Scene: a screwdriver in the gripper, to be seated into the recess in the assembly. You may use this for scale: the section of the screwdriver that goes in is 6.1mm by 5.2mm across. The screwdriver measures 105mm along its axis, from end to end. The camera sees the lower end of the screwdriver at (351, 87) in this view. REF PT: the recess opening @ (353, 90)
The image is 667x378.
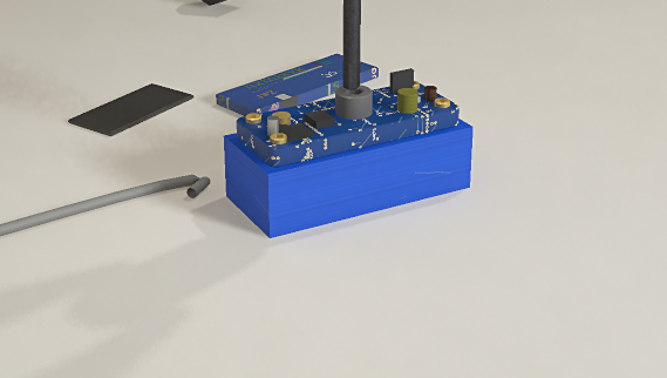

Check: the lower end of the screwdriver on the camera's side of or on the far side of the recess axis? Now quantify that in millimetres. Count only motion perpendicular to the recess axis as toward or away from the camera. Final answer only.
camera's side, 0.5 mm

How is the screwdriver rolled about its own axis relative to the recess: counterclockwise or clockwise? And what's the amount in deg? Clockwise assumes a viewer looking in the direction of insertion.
Can't tell exactly from this view: somewhere between 10° clockwise and 22° counterclockwise. I'd look again from closer, or from another side.
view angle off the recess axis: 69°
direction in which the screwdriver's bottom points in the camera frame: [0.03, 0.91, 0.41]
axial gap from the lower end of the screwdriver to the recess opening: 1.5 mm
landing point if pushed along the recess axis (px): (351, 91)
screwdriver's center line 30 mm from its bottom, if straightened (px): (352, 5)
